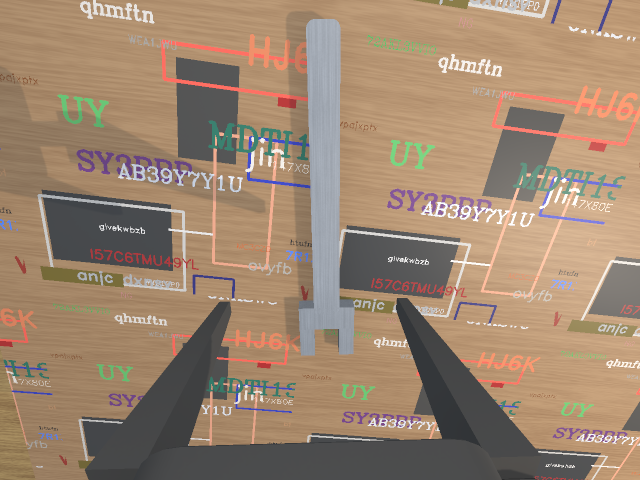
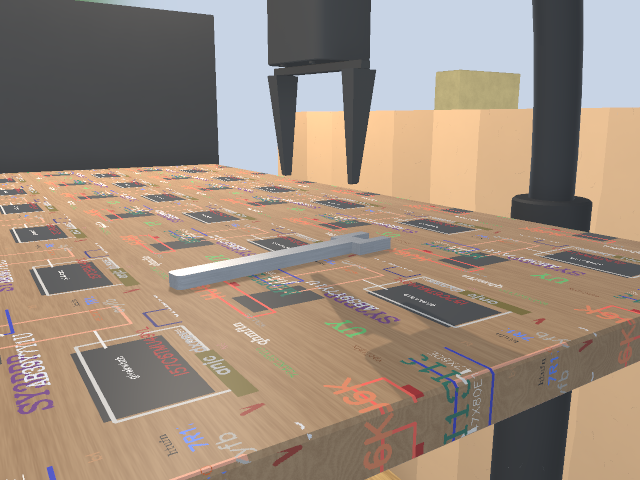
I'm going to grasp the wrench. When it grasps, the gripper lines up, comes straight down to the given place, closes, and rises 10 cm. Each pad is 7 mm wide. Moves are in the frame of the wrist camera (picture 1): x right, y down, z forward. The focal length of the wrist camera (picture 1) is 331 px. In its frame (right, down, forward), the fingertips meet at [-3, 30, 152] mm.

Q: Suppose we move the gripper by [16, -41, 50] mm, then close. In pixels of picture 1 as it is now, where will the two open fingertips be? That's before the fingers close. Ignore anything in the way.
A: [279, 223] and [403, 221]

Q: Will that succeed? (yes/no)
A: yes

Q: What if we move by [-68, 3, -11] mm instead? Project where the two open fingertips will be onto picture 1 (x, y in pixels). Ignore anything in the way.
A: [63, 318] and [243, 314]

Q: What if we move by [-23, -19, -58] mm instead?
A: [93, 279] and [362, 274]

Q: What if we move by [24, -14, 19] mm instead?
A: [286, 272] and [433, 270]

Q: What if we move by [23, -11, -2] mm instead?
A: [281, 282] and [448, 279]
